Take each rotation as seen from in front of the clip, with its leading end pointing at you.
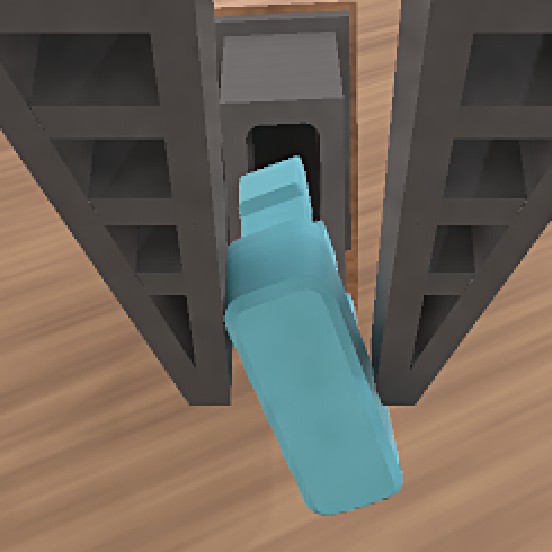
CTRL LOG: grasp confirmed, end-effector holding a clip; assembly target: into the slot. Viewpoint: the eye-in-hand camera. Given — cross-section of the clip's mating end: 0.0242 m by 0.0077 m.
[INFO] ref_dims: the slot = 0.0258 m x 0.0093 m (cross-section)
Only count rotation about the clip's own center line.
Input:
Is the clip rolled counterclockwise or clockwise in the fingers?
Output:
Clockwise
